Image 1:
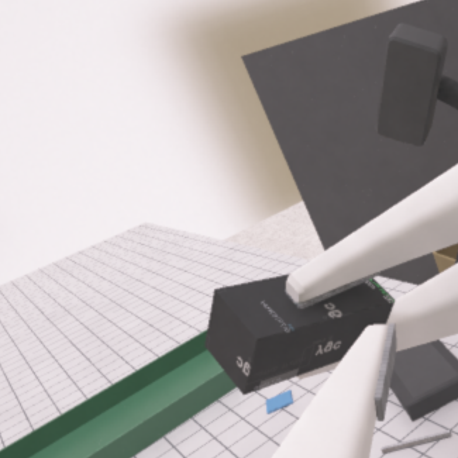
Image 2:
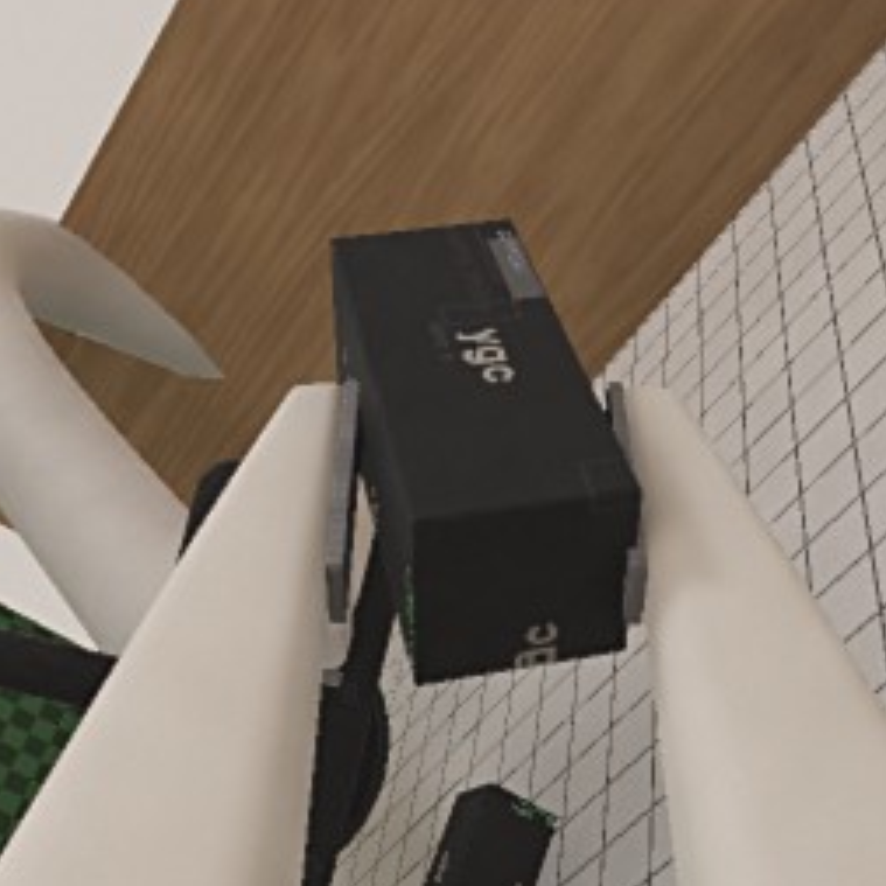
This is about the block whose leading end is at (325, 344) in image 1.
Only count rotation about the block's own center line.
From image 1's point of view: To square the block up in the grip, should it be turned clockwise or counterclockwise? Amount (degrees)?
12.8° counterclockwise

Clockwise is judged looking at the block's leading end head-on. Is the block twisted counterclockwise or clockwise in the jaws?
Clockwise

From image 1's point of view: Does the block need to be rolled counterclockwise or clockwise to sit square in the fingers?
Counterclockwise

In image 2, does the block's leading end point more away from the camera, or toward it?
Away

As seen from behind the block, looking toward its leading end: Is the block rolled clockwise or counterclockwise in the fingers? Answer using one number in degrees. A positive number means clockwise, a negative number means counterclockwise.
-12.8
